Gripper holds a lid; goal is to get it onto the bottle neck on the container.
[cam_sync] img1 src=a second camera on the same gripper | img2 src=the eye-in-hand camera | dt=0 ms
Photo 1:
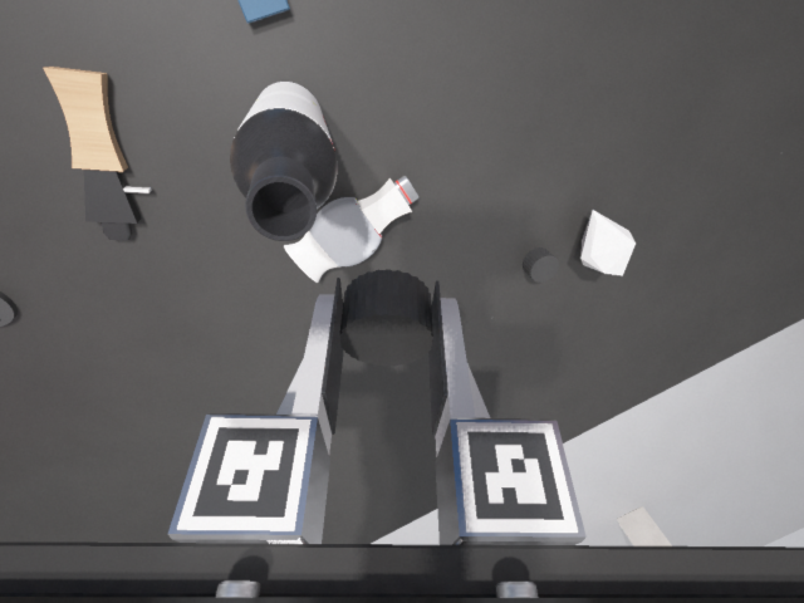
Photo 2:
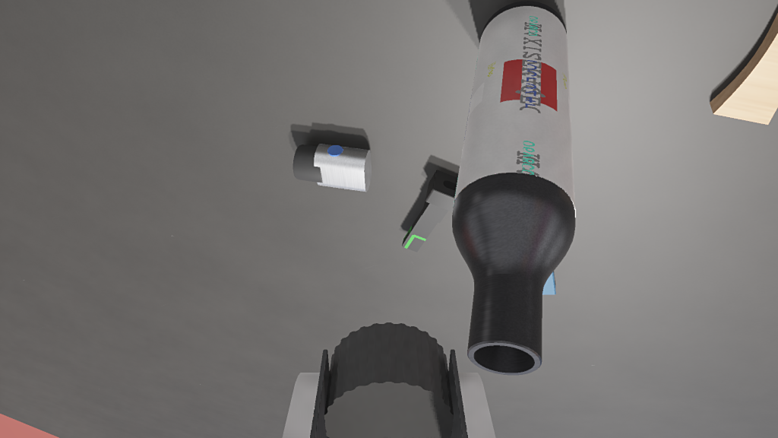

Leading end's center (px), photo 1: (387, 299)
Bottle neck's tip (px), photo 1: (281, 210)
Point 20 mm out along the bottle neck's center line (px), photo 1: (278, 248)
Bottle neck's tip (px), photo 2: (503, 359)
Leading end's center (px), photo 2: (389, 365)
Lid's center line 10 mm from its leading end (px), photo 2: (389, 414)
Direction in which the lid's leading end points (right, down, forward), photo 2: [0.00, -0.53, 0.85]
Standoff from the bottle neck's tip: 1.35 cm
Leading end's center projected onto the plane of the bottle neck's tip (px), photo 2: (403, 299)
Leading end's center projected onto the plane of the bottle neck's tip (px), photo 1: (378, 271)
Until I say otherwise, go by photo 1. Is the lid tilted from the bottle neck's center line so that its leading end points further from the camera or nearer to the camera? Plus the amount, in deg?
Nearer, 17.1 degrees
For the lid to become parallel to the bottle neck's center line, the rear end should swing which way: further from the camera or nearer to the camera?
Nearer
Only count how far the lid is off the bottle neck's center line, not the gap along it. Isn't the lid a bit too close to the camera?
No
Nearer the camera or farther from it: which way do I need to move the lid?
Nearer the camera.
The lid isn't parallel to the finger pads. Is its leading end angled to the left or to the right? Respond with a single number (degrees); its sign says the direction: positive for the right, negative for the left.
0.0
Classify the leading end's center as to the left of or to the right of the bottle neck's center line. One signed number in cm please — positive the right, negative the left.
+2.01
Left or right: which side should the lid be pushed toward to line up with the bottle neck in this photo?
left
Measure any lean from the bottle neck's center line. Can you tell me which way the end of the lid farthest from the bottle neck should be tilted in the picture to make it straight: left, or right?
Right
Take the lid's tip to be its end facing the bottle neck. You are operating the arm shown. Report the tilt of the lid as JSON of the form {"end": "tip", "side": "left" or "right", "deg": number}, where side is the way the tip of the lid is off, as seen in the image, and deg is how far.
{"end": "tip", "side": "right", "deg": 13.0}
